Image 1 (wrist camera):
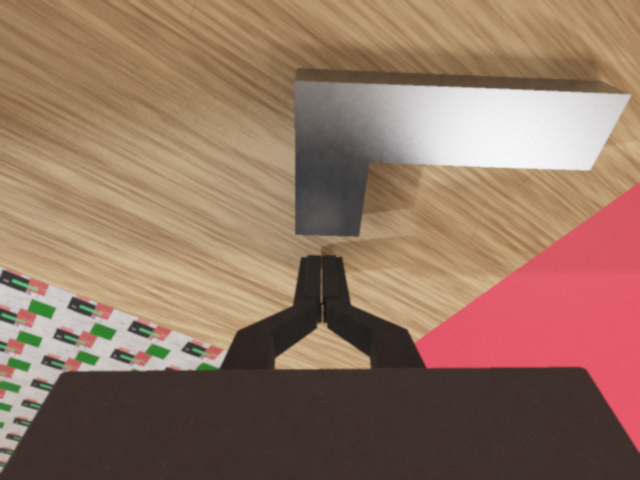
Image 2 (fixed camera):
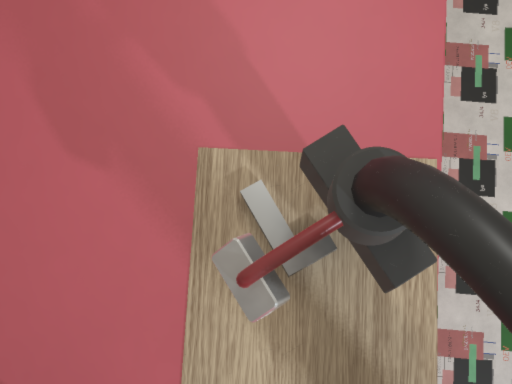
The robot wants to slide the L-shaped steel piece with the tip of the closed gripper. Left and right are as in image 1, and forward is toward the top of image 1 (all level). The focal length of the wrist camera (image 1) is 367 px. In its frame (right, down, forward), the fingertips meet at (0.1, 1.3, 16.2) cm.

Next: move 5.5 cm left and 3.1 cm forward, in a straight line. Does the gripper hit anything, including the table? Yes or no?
No

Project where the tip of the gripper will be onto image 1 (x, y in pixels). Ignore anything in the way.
(179, 211)

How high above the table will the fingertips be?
0.6 cm

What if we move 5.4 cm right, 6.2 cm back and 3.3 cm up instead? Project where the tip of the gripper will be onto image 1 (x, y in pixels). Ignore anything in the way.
(434, 411)
